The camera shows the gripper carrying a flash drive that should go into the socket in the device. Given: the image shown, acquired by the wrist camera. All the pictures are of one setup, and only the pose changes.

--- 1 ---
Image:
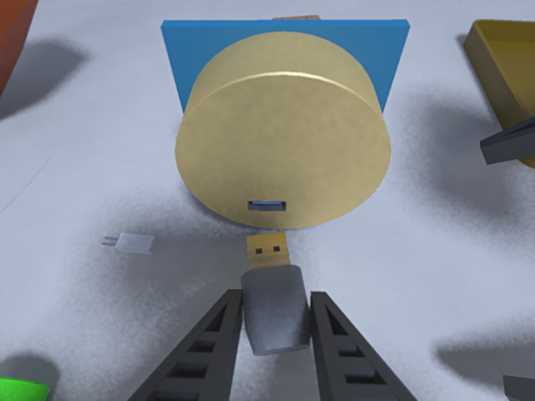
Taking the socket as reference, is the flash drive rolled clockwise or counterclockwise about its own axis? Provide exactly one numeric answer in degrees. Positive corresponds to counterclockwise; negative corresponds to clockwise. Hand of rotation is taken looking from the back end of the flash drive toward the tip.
0
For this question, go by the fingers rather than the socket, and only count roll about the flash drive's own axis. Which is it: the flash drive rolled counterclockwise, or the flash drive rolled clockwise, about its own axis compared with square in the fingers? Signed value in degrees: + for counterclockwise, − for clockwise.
0
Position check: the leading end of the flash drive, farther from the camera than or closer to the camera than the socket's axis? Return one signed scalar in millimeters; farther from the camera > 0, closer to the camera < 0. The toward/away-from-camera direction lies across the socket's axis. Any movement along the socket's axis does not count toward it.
0

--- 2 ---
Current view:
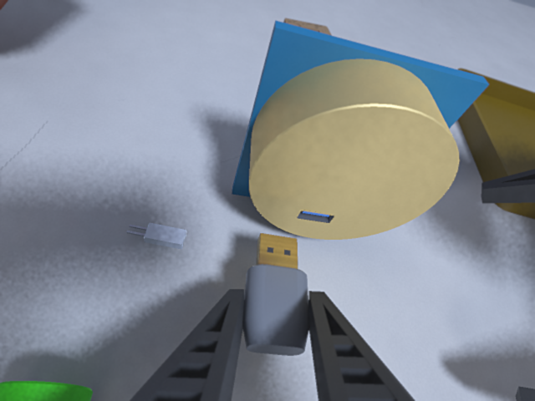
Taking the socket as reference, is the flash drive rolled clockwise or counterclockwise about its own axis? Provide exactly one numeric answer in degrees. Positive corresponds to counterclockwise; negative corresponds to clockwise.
1
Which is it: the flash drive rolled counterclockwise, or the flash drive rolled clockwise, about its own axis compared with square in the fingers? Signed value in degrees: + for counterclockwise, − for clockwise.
-14
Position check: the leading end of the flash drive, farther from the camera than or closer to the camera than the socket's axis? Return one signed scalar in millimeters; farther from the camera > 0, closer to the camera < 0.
-5

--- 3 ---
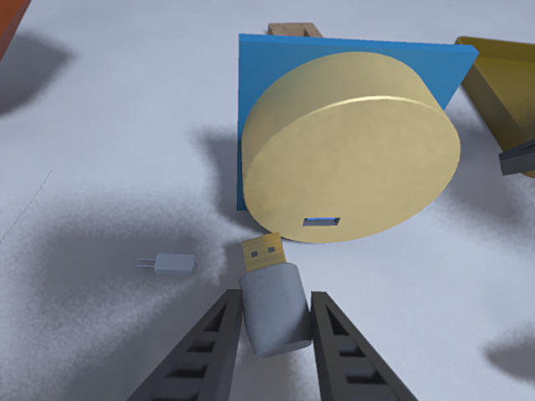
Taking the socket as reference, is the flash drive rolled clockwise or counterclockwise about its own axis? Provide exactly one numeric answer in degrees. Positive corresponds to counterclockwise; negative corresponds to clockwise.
17
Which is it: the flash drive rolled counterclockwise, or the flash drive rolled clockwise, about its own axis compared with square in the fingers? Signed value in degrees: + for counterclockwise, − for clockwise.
11
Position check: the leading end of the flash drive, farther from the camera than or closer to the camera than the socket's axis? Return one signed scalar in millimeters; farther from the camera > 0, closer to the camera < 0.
-4

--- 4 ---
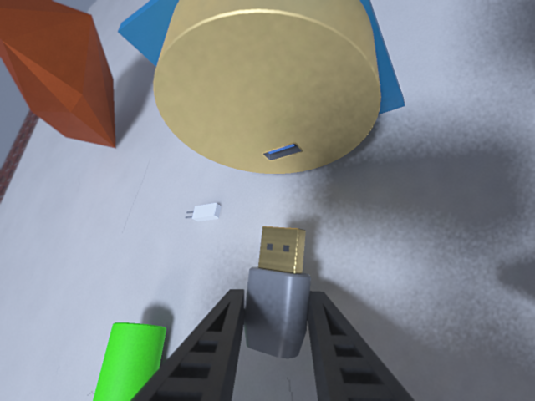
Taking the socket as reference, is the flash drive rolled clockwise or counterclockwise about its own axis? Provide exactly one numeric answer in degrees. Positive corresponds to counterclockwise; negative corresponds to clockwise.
-2
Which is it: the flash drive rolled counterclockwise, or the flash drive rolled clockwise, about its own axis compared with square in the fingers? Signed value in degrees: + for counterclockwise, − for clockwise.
30
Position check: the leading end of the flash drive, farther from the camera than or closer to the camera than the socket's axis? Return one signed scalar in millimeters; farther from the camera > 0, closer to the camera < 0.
-2

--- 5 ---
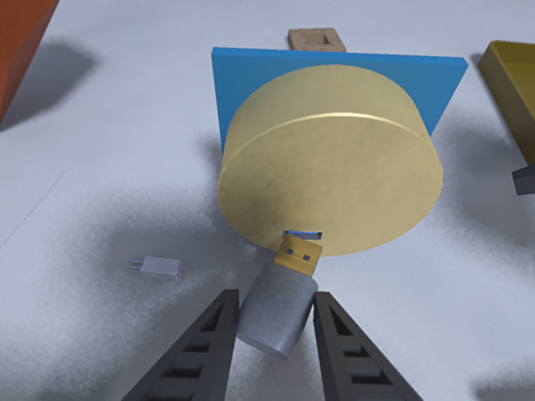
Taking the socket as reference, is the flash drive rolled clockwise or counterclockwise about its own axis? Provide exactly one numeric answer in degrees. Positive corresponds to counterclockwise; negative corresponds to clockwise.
2
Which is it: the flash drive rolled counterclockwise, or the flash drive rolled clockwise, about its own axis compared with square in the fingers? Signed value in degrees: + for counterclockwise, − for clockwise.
0
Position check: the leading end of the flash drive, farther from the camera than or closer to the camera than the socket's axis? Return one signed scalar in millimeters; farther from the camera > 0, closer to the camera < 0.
-2

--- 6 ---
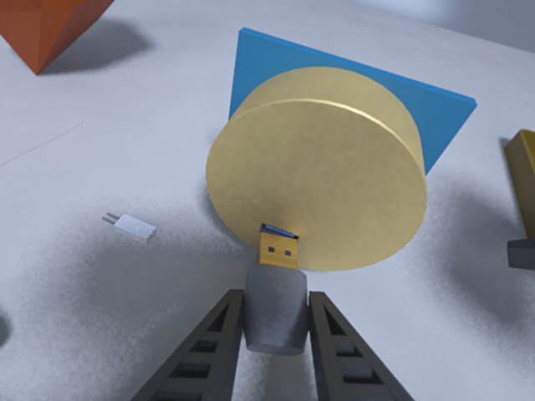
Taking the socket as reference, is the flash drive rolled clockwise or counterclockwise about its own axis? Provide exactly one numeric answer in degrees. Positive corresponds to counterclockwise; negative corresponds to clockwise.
-9
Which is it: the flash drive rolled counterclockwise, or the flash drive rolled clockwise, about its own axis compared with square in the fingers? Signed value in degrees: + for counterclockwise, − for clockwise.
-20
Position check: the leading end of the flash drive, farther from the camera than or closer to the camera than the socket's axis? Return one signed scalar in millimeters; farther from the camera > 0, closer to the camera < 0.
0

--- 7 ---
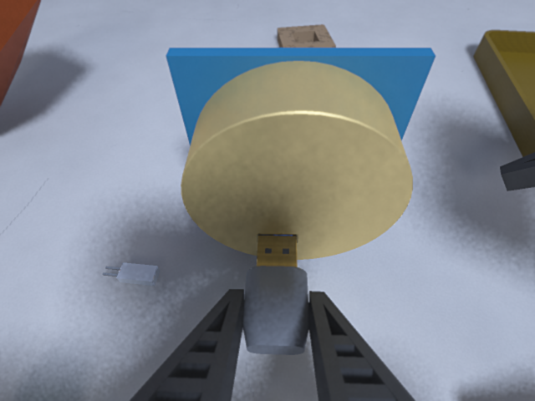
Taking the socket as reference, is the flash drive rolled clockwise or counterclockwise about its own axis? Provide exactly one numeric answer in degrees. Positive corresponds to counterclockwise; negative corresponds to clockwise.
0
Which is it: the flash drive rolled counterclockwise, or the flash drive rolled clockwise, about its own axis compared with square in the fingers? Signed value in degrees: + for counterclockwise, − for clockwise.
0
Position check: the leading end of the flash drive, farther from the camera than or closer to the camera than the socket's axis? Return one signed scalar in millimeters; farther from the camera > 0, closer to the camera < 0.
0

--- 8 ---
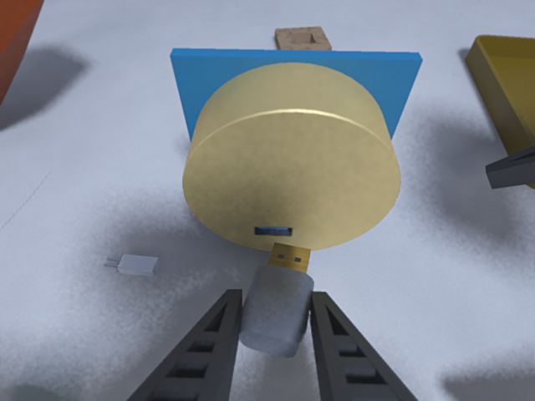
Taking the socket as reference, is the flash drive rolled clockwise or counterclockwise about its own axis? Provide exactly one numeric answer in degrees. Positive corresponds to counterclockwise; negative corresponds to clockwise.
1
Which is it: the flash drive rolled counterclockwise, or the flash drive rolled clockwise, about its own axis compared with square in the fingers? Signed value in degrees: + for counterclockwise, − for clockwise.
-1
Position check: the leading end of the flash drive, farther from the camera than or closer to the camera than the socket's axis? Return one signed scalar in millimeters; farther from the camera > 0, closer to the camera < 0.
2
